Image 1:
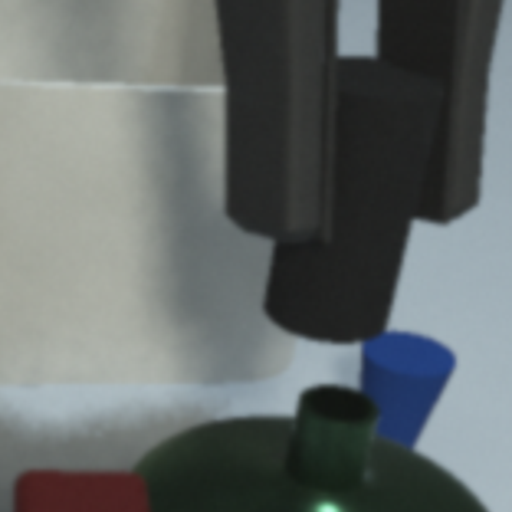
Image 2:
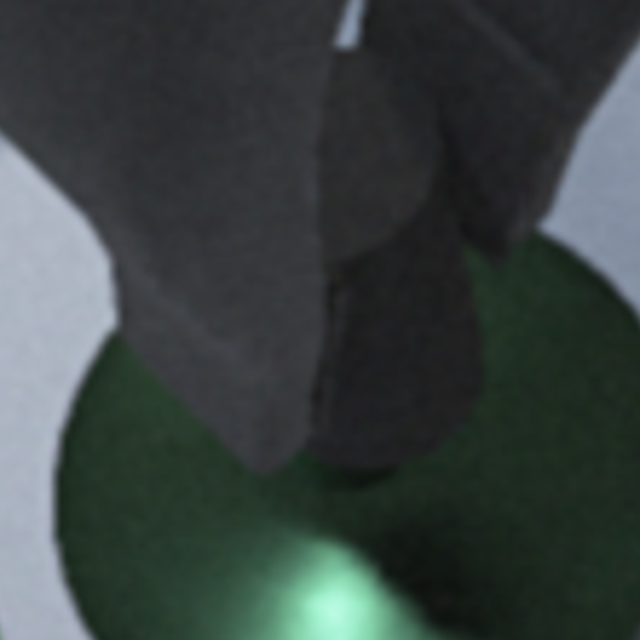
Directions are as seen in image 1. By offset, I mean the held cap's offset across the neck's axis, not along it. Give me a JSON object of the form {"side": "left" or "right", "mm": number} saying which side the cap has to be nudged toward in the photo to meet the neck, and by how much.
{"side": "right", "mm": 4.5}
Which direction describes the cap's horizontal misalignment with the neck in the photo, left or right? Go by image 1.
Left
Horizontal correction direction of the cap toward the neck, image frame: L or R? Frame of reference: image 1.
R
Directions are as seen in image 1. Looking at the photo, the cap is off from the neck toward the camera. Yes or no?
No
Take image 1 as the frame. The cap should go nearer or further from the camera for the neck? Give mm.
Nearer, 5.0 mm.
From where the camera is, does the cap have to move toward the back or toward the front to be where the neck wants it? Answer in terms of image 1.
front
